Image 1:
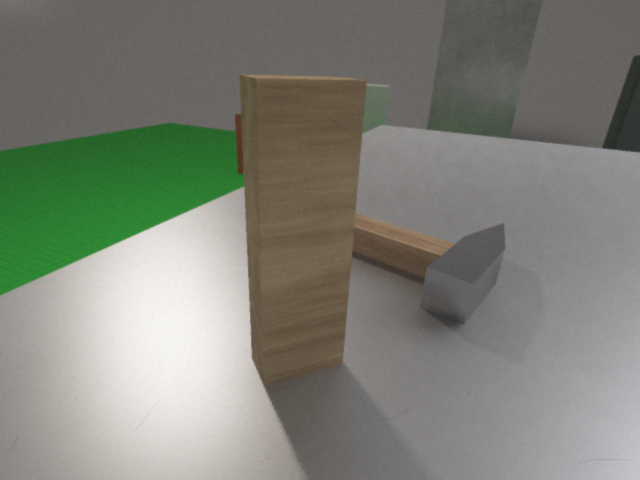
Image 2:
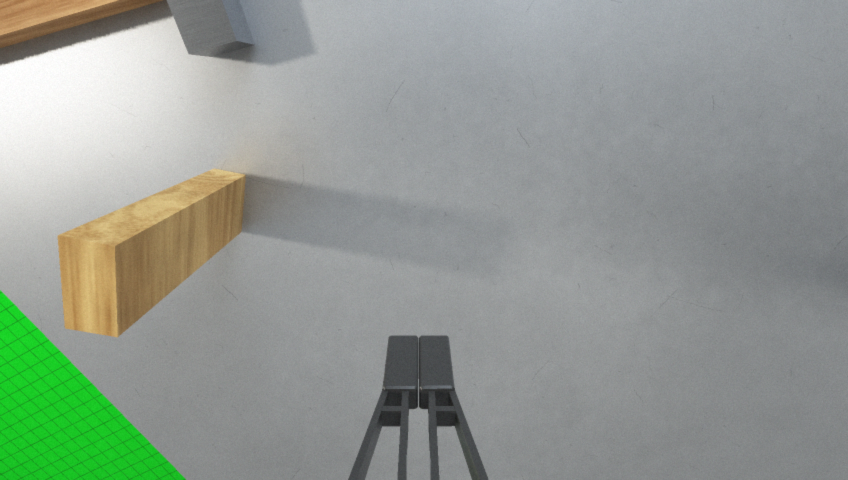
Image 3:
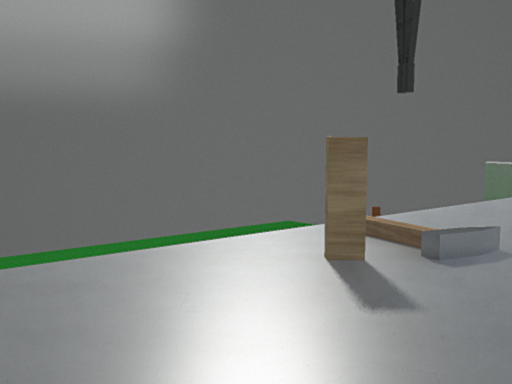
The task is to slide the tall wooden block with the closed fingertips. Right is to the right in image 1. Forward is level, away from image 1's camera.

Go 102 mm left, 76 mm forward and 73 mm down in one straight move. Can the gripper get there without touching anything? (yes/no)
yes
